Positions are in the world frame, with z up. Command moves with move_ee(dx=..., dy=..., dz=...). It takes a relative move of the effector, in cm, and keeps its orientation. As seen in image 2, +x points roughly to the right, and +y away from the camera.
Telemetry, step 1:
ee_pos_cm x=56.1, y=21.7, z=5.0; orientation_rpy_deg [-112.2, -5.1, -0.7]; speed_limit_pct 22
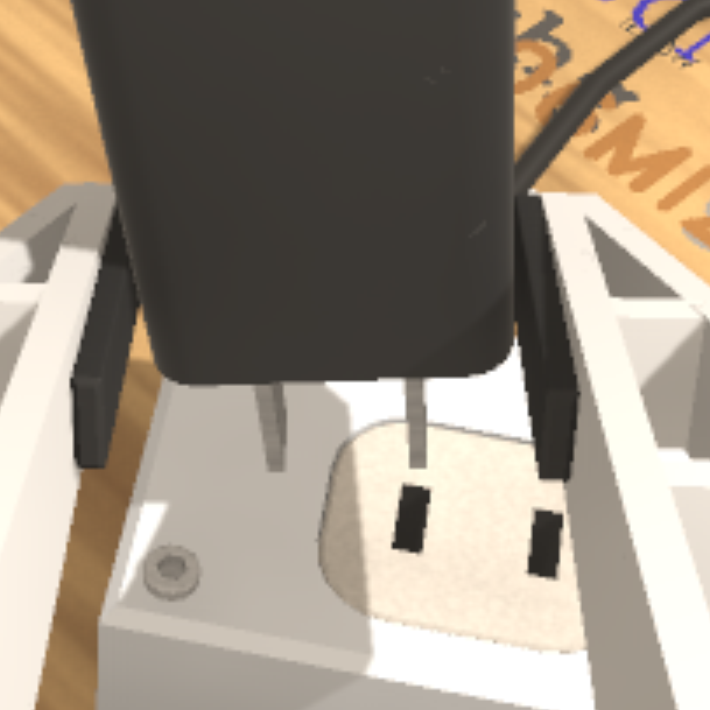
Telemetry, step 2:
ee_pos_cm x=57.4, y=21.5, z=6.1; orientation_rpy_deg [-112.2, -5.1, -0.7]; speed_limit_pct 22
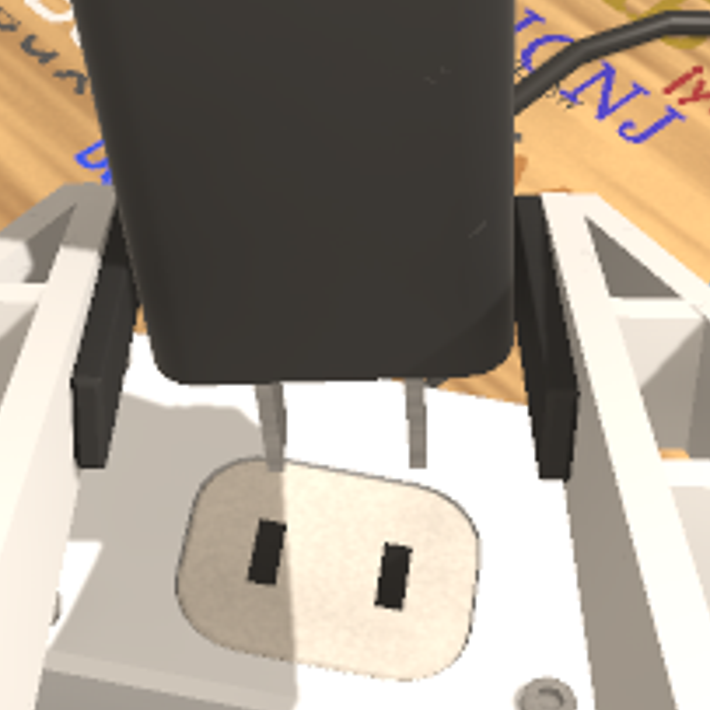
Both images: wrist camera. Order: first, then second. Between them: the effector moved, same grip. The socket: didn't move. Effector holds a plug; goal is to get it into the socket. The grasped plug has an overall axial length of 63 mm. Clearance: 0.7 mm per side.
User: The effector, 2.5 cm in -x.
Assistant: move_ee(dx=-2.5, dy=0.0, dz=0.0)
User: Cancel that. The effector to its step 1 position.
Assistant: move_ee(dx=-1.3, dy=0.2, dz=-1.1)
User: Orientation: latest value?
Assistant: [-112.2, -5.1, -0.7]
